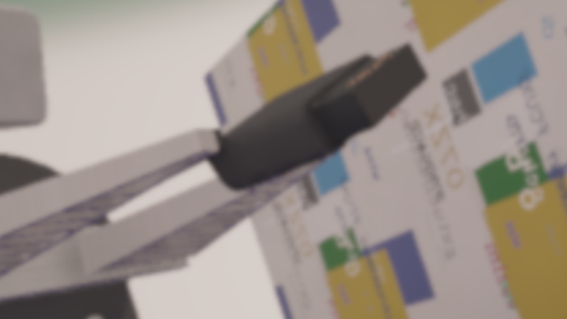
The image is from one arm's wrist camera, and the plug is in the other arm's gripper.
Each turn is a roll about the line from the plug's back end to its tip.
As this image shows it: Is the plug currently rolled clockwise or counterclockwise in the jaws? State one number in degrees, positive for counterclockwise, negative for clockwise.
27

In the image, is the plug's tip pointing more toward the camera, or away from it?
Toward
